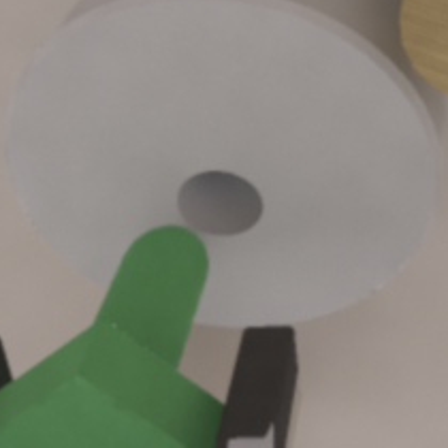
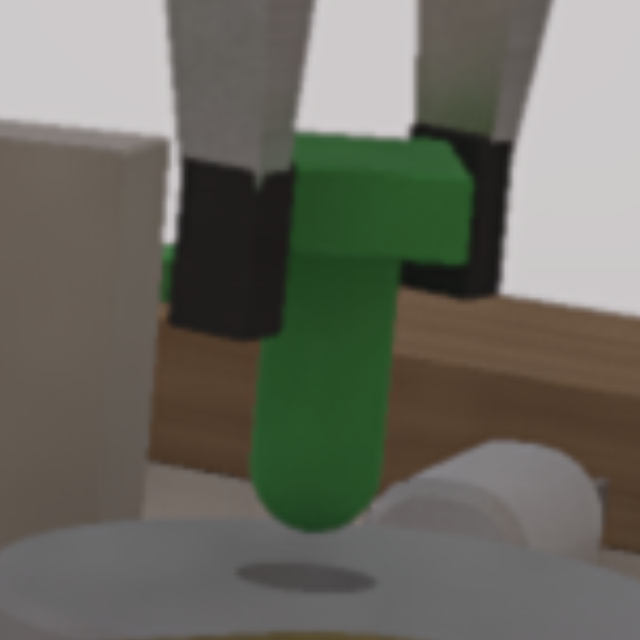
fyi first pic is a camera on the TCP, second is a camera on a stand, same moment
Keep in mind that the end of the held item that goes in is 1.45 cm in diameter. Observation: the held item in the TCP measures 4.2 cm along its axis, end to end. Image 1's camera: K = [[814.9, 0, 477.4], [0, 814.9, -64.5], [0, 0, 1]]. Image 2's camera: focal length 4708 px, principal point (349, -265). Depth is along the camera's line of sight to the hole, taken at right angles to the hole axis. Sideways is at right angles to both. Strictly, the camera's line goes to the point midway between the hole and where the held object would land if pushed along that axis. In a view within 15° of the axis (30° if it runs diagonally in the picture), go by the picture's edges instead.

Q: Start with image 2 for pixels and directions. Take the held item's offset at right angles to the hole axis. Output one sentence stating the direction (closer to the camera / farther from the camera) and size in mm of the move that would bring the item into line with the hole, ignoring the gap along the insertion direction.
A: Move it 9.0 mm closer to the camera.
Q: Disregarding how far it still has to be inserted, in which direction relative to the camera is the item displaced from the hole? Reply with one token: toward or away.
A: away
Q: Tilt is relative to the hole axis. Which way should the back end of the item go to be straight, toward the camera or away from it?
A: Away from the camera, by 2°.
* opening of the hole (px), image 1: (220, 204)
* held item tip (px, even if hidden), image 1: (176, 239)
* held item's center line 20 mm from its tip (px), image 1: (140, 333)
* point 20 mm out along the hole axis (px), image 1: (187, 295)
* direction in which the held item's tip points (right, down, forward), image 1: [-0.05, -0.40, 0.92]
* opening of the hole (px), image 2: (306, 577)
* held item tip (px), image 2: (310, 530)
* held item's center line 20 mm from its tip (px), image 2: (326, 349)
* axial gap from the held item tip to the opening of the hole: 0.34 cm
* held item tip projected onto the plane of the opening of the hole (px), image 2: (307, 561)
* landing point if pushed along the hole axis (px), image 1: (182, 225)
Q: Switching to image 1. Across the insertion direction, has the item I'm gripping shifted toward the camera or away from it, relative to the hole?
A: It has shifted away from the camera.
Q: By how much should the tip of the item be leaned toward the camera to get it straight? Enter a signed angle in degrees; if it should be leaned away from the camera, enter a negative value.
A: 2°
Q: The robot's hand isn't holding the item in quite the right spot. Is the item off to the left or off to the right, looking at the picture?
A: It's off to the left.
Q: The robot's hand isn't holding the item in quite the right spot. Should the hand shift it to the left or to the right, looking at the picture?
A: It should shift it to the right.
